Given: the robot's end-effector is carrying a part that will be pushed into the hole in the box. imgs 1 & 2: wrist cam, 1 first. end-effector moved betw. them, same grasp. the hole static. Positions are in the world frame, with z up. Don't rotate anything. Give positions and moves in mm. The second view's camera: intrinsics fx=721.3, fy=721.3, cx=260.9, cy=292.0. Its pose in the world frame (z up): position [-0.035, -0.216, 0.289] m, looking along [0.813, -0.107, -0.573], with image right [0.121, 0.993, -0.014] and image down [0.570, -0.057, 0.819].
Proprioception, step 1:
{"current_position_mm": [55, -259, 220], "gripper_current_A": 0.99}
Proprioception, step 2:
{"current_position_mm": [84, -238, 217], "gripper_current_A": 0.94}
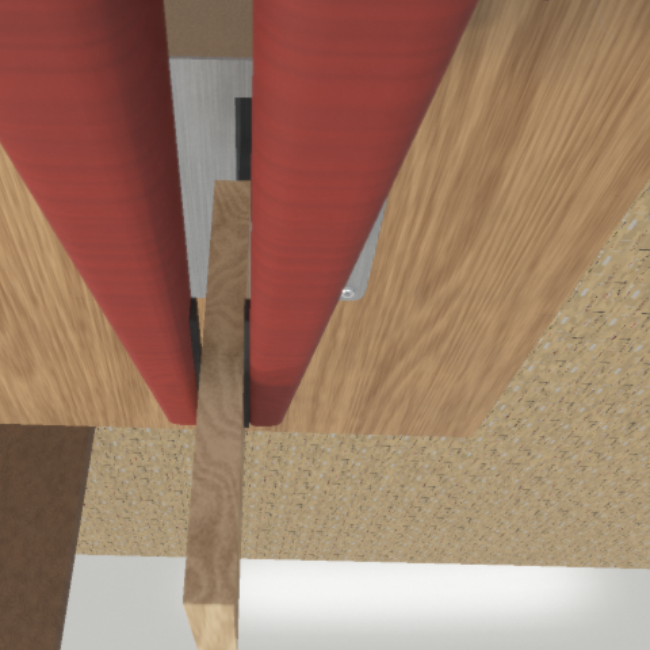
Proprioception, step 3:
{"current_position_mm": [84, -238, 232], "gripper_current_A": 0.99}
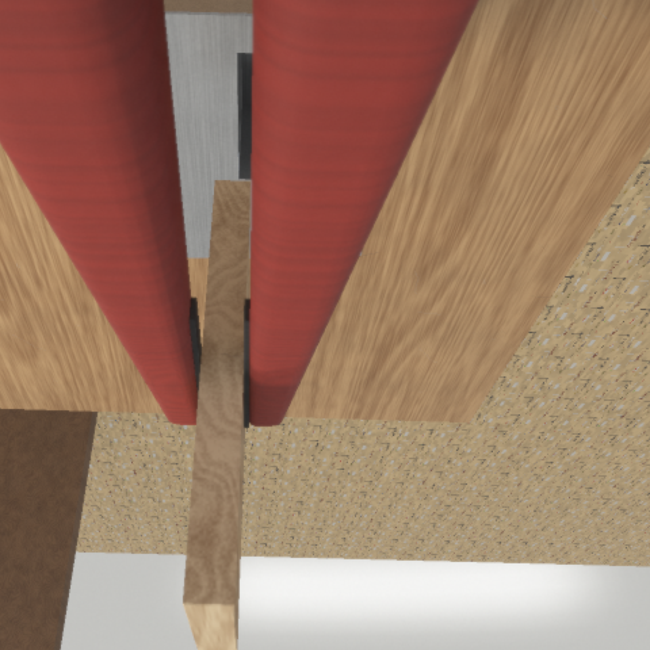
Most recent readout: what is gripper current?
0.99 A

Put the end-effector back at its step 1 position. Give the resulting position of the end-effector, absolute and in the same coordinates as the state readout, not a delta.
[55, -259, 220]
